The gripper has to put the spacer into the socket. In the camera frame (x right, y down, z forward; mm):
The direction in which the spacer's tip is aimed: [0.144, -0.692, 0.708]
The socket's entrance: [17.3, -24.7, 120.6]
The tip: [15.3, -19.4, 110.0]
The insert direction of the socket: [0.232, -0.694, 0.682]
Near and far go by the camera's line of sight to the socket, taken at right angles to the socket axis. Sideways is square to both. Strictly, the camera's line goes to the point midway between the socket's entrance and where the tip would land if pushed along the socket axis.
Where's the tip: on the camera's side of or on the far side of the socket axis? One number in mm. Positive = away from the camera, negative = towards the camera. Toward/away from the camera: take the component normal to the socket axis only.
-4.0

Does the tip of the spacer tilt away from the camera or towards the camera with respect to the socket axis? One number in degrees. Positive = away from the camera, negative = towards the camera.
2

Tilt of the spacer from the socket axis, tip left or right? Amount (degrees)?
5 degrees left
